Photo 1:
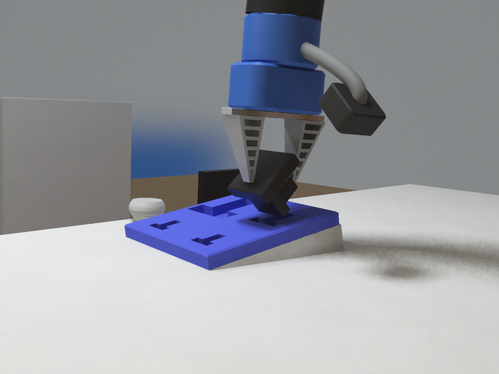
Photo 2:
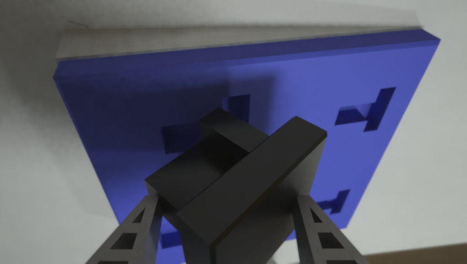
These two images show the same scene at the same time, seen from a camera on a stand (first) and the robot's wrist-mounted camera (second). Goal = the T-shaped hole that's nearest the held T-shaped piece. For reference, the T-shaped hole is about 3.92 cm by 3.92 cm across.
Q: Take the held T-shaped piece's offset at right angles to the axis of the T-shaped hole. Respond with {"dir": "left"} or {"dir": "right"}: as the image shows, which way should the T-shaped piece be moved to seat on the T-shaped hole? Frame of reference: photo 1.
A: {"dir": "left"}
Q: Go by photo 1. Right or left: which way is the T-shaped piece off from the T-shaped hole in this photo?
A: It's off to the right.
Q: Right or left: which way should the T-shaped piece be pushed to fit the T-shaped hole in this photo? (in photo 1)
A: It should be pushed to the left.
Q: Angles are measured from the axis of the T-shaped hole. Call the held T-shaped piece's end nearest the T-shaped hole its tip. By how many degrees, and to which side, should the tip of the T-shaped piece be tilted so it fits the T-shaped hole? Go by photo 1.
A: 26° to the left
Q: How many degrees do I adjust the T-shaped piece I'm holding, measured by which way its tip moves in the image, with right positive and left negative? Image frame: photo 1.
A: -26°
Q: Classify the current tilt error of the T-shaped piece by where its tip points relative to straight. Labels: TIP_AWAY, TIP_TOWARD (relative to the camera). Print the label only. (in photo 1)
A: TIP_AWAY
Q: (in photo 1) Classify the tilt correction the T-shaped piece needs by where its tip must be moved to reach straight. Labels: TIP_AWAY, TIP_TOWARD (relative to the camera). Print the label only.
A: TIP_TOWARD
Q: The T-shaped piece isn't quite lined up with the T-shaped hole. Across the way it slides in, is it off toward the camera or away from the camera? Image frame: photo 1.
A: away
